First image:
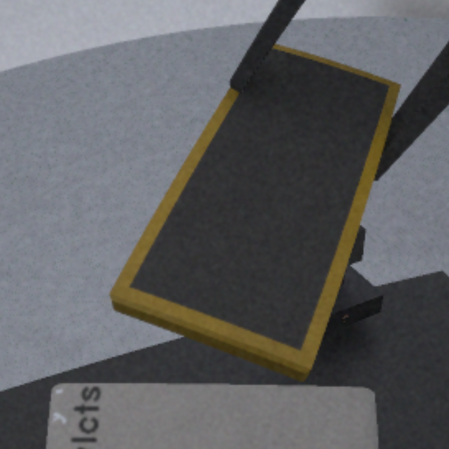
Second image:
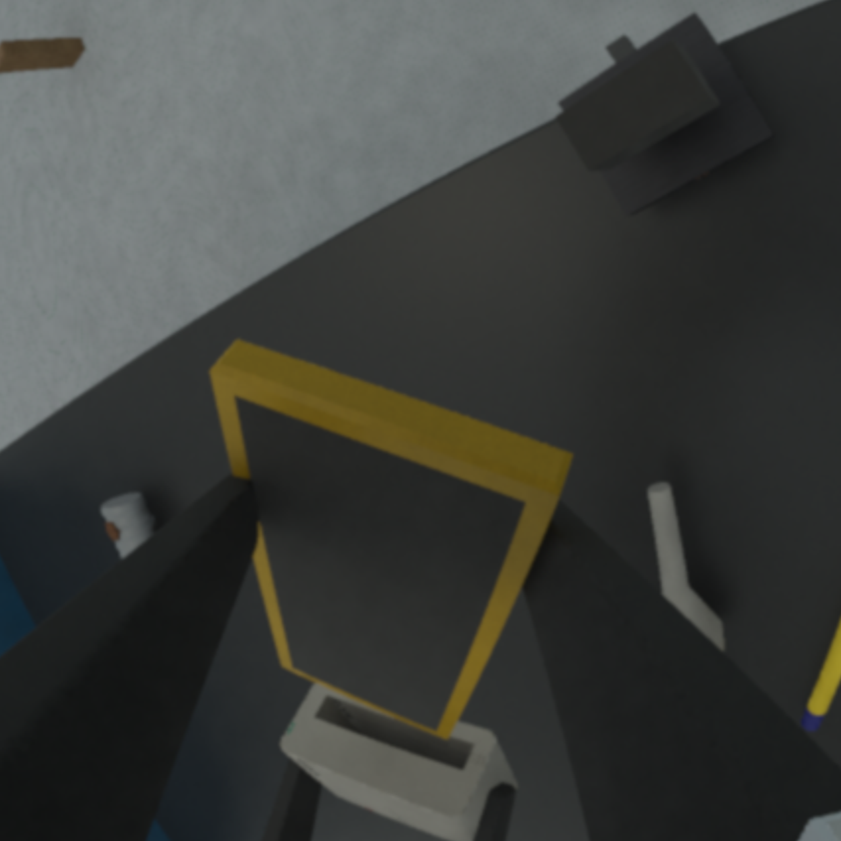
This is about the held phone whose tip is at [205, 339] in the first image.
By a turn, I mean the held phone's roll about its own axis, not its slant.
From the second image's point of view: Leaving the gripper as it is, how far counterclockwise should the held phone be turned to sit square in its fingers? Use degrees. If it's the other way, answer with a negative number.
21.8

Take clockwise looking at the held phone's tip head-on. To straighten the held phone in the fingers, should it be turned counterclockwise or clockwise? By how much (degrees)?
Clockwise, 21.8°

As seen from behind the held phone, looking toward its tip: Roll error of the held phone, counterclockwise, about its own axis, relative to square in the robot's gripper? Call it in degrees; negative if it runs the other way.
-21.8
